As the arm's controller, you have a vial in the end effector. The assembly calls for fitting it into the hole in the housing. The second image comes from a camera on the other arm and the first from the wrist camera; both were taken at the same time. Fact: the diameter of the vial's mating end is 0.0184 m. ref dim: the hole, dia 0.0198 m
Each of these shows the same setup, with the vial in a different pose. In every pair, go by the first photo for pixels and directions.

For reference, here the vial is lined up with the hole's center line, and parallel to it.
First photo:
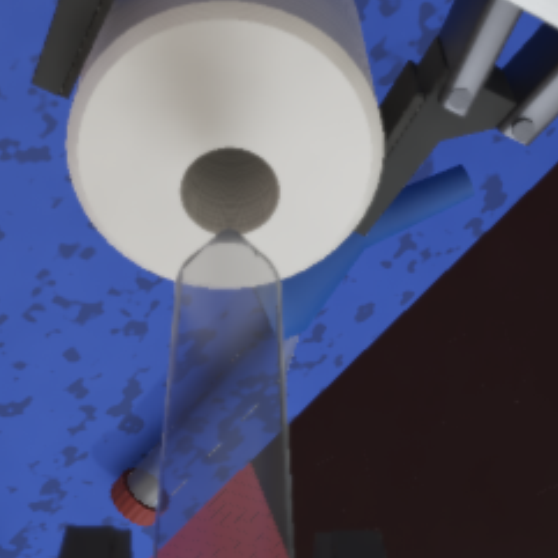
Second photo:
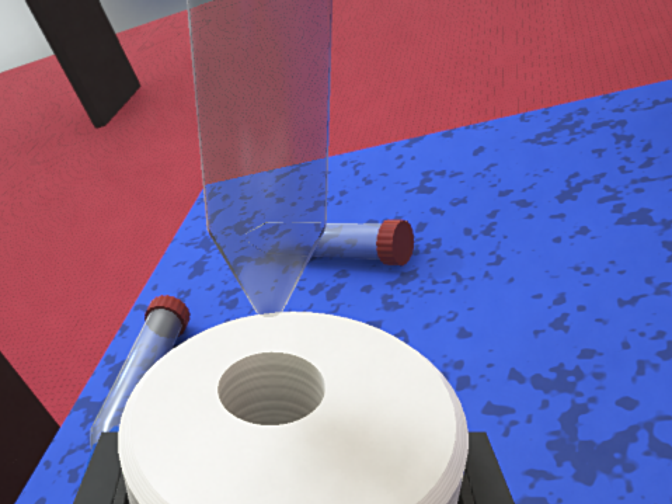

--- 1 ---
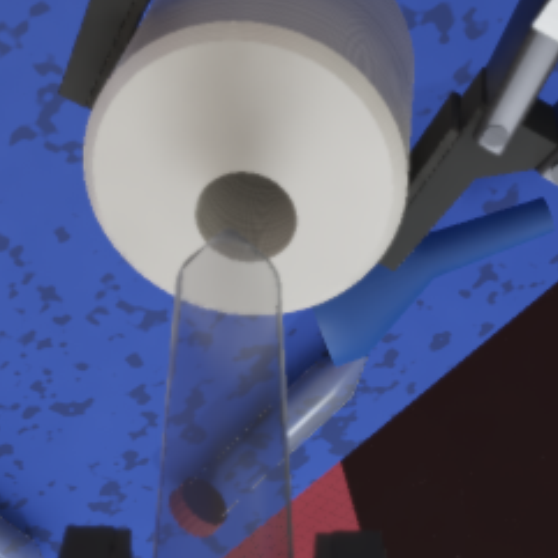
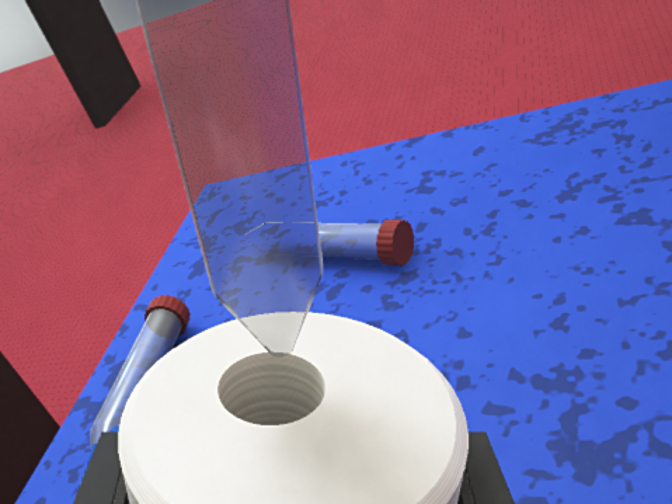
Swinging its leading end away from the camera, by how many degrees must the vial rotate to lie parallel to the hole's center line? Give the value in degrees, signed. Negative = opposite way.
-2
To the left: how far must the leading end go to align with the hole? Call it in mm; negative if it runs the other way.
-1.9
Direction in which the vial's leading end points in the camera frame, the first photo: [0.01, -0.60, 0.80]
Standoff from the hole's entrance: 8.7 mm

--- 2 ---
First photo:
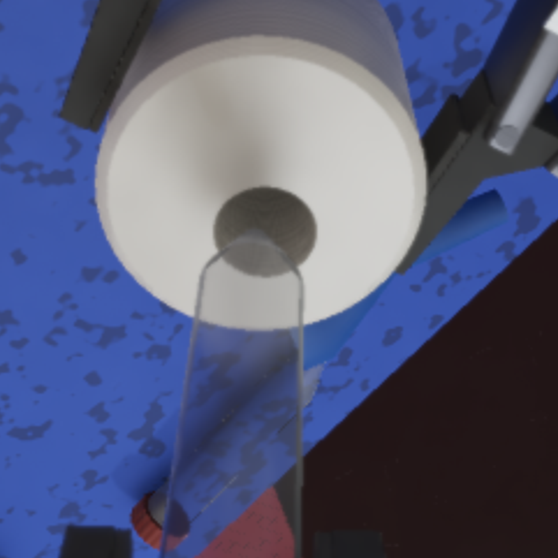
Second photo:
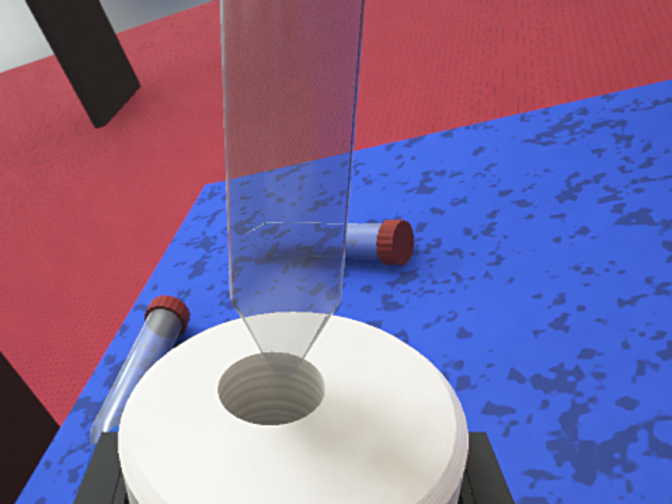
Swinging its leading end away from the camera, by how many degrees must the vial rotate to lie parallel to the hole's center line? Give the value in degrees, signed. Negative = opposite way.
0
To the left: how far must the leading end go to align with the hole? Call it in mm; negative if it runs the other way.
-1.9
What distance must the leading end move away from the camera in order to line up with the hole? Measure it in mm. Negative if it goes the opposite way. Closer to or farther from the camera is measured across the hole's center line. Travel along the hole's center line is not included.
1.5
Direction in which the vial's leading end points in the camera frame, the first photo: [0.06, -0.60, 0.80]
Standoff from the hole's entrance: 4.7 mm

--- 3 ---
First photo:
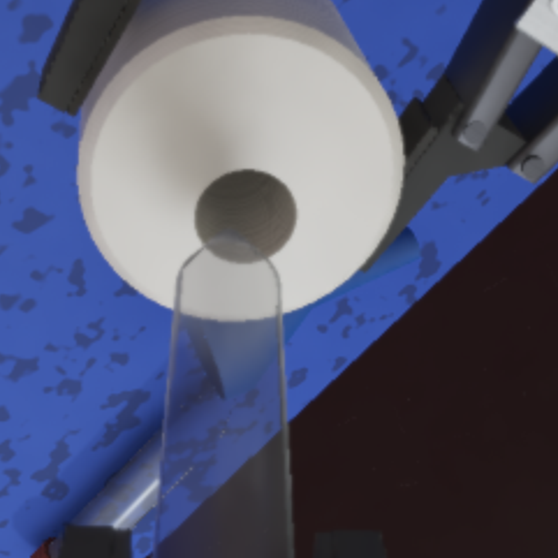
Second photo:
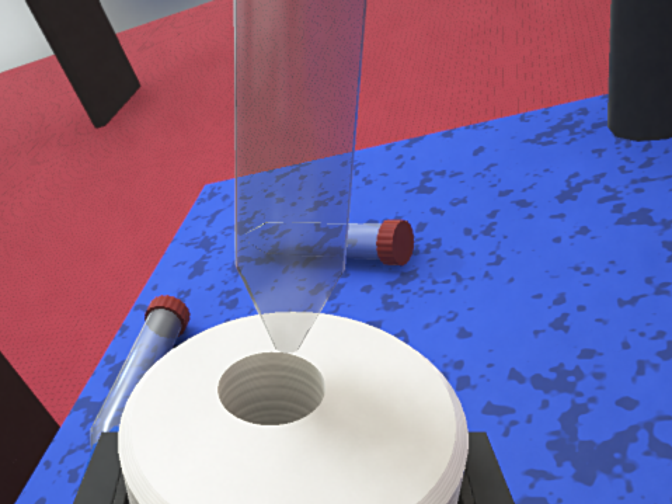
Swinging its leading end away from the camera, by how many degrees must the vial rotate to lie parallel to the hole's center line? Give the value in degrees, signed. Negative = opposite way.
3
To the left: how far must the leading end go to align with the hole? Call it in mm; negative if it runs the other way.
-3.9
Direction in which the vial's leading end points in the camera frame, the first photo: [0.01, -0.60, 0.80]
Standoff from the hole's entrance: 7.4 mm

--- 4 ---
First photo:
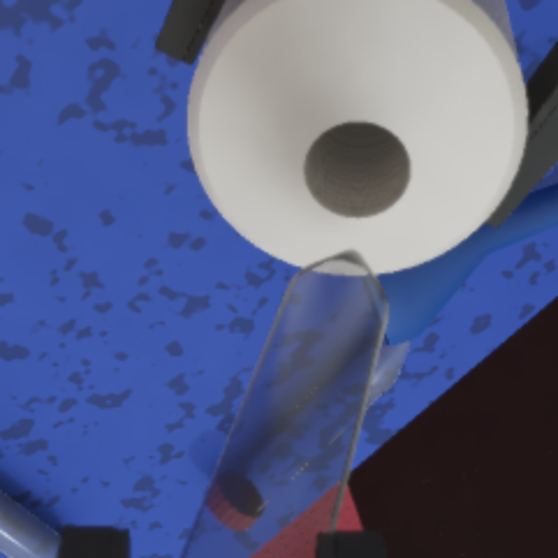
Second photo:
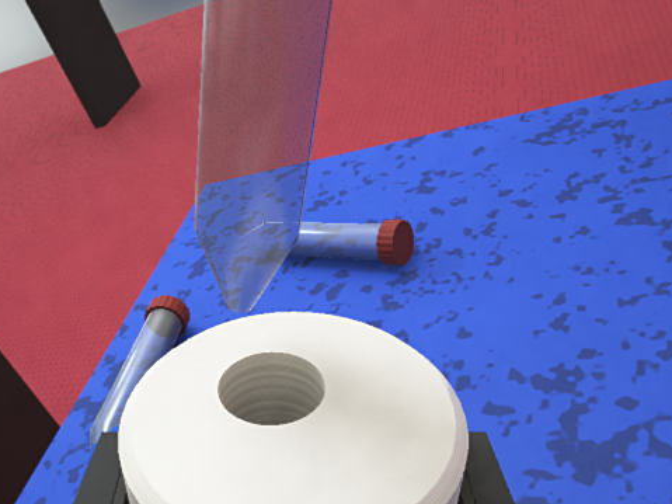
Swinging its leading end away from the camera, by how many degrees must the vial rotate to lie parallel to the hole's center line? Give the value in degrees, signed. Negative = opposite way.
-1
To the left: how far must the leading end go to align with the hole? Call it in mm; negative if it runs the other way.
-0.2
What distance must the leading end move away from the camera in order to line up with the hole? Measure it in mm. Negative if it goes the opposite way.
-13.4
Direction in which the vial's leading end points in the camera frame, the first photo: [0.24, -0.55, 0.80]
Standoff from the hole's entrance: 9.5 mm
